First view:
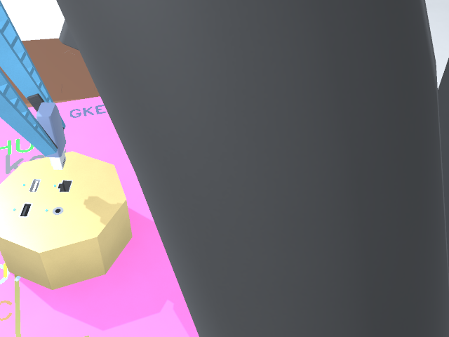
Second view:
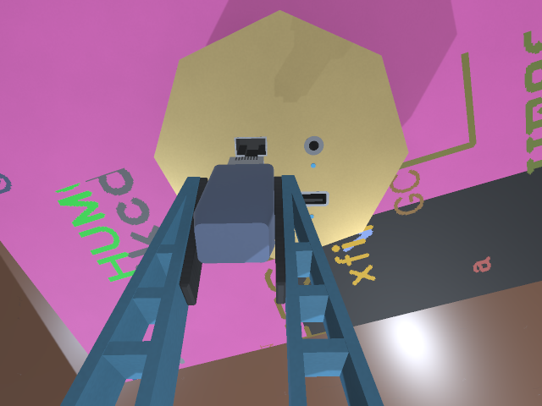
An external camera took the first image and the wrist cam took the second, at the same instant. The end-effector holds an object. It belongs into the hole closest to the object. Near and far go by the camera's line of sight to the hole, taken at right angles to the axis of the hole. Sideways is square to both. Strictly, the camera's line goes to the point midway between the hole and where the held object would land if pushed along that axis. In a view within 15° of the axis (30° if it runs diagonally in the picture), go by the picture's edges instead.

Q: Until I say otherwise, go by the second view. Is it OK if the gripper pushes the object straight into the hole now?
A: Yes. It's lined up and straight, so slide it straight in.
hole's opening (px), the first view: (65, 186)
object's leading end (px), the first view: (60, 164)
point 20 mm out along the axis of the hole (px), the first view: (60, 167)
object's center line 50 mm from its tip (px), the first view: (46, 111)
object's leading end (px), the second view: (247, 165)
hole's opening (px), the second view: (250, 146)
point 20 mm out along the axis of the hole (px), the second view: (247, 162)
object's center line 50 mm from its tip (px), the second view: (233, 240)
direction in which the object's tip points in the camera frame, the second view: [0.00, -0.42, 0.91]
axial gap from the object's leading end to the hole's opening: 22.9 mm
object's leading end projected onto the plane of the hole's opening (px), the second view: (250, 147)
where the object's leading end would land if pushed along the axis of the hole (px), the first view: (65, 186)
